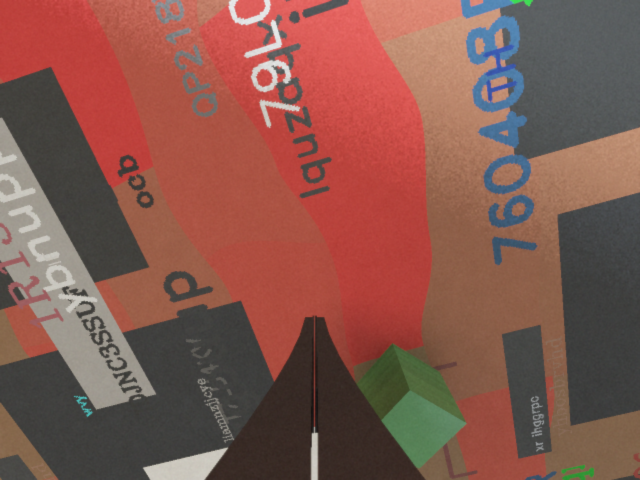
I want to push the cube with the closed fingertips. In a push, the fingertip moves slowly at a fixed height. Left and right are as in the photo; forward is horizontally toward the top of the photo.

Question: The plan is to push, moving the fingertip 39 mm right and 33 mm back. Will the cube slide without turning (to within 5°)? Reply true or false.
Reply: false

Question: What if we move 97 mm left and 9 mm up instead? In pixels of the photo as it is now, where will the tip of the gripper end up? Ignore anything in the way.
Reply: (39, 351)
